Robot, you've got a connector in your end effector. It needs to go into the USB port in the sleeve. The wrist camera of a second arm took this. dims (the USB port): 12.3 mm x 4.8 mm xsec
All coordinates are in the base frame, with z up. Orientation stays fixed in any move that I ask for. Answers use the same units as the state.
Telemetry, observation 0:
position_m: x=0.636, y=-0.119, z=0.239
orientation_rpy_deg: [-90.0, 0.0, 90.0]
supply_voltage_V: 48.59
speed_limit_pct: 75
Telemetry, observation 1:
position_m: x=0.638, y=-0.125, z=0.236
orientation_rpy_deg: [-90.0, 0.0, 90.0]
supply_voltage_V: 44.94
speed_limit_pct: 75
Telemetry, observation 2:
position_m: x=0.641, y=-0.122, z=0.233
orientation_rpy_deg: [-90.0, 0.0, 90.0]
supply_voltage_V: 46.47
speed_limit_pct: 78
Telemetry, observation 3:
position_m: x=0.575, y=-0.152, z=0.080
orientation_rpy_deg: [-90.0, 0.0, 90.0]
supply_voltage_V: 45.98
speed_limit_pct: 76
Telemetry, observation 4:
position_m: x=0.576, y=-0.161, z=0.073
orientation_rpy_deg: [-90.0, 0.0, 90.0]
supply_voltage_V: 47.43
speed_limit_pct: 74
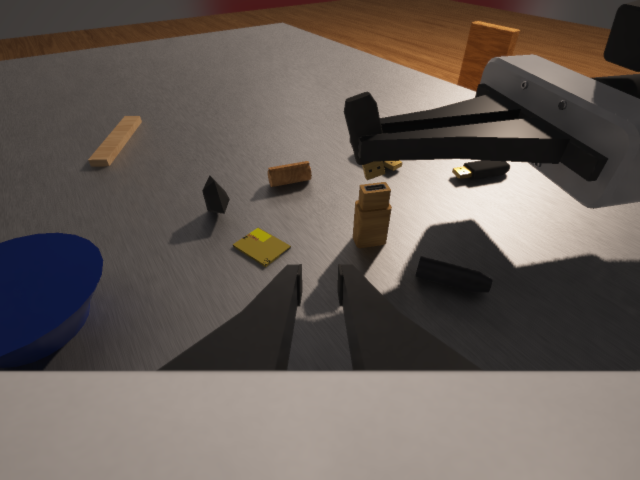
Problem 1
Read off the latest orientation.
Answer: [-90.0, 0.0, 90.0]
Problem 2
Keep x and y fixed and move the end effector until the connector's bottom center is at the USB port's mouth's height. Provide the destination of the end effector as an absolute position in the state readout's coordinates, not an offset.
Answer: x=0.576, y=-0.161, z=0.065
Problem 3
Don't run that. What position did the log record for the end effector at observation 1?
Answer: x=0.638, y=-0.125, z=0.236
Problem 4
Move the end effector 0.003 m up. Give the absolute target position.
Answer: x=0.576, y=-0.161, z=0.076
